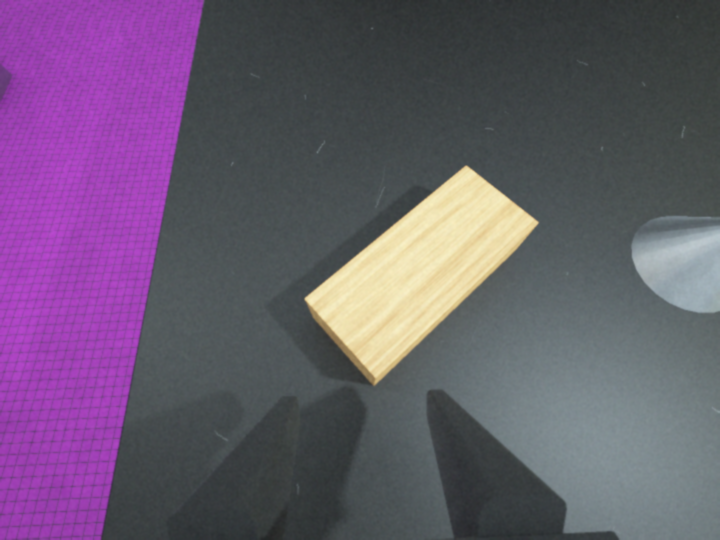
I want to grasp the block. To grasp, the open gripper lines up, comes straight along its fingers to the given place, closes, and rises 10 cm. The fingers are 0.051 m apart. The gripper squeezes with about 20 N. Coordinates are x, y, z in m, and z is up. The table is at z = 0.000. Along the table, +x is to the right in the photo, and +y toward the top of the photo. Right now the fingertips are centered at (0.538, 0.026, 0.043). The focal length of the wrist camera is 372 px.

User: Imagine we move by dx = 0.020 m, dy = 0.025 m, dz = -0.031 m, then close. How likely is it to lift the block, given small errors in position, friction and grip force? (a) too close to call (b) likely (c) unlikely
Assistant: c
